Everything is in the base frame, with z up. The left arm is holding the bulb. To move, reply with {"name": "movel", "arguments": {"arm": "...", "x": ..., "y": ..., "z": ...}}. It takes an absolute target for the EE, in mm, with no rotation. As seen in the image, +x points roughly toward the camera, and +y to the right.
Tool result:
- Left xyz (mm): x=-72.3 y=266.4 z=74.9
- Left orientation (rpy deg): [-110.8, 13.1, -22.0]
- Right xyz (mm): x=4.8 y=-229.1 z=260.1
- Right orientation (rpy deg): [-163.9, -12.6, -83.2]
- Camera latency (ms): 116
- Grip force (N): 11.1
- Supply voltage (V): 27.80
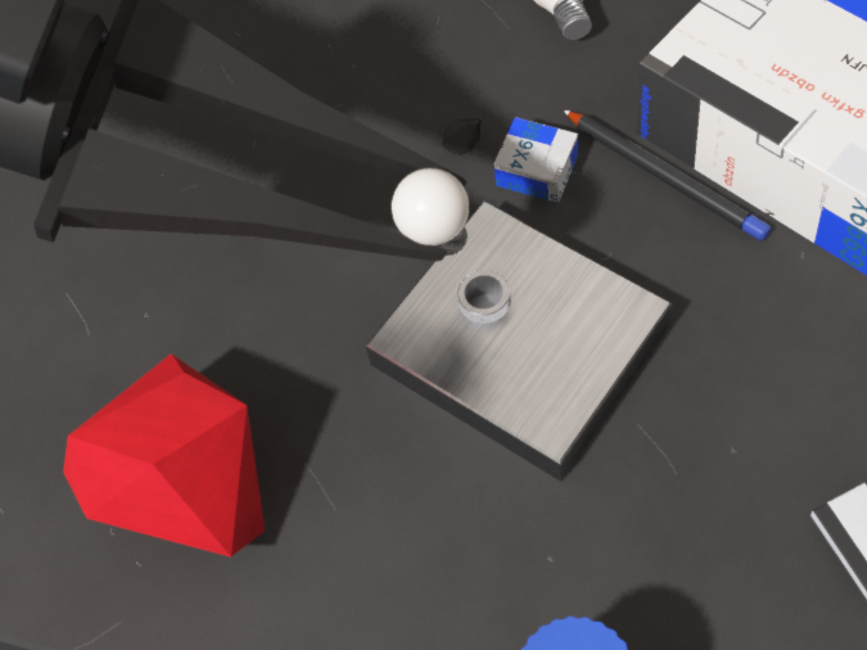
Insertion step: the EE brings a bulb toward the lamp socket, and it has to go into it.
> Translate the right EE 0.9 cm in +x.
{"name": "movel", "arguments": {"arm": "right", "x": 13.8, "y": -229.1, "z": 260.1}}
